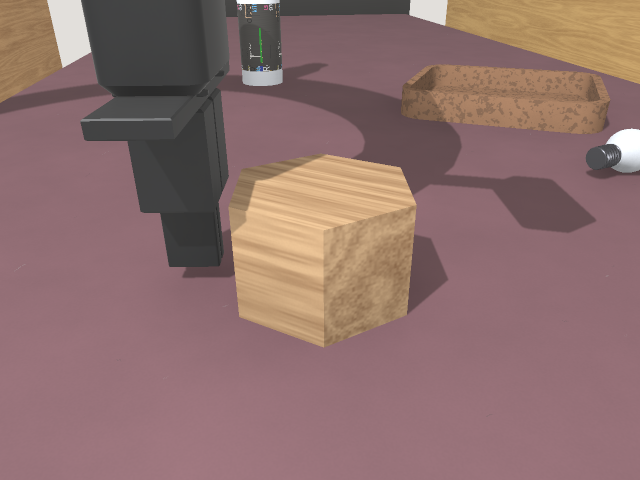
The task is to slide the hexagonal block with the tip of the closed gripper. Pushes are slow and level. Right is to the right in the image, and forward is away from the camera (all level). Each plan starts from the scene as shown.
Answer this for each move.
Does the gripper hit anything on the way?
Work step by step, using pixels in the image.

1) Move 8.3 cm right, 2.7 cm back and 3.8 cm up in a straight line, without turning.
Path of the gripper's tip: (197, 259) to (415, 200)
Height above the table: 0.8 cm to 4.5 cm
After 0.9 cm, a finger hits the hexagonal block at (242, 169).
Answer: Yes.

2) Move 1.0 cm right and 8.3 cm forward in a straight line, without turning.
Path of the gripper's tip: (197, 259) to (247, 184)
Height above the table: 0.8 cm to 0.8 cm
Nothing is in the way.
Answer: No.

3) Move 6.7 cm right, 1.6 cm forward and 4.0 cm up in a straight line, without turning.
Path of the gripper's tip: (197, 259) to (359, 153)
Height above the table: 0.8 cm to 4.7 cm
After 0.9 cm, a finger hits the hexagonal block at (242, 169).
Answer: Yes.

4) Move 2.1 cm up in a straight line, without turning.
Path of the gripper's tip: (197, 259) to (191, 214)
Height above the table: 0.8 cm to 2.8 cm
Nothing is in the way.
Answer: No.

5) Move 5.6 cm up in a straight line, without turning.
Path of the gripper's tip: (197, 259) to (178, 125)
Height above the table: 0.8 cm to 6.4 cm
Nothing is in the way.
Answer: No.
